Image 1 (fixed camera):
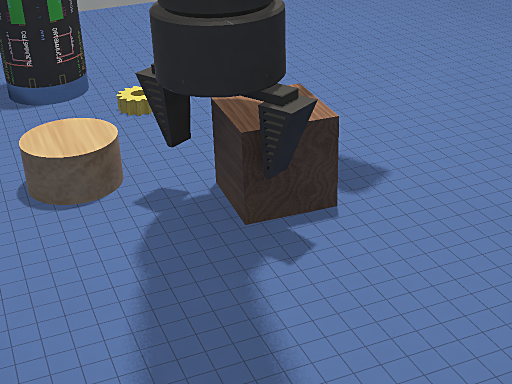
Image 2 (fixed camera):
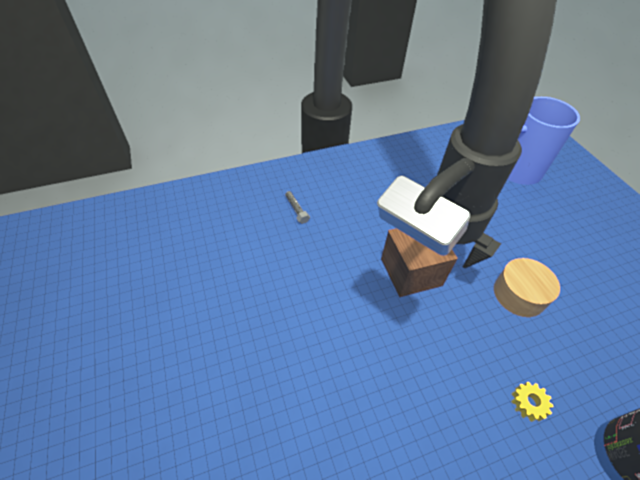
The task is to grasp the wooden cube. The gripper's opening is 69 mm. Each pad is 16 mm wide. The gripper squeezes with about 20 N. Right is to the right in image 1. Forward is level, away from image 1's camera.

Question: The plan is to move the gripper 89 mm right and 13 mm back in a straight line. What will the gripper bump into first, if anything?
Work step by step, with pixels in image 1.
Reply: Path of the gripper's tip: (225, 156) to (383, 162)
Height above the table: 34 mm to 34 mm
After 15 mm, a finger hits the wooden cube at (214, 106).
Answer: The wooden cube
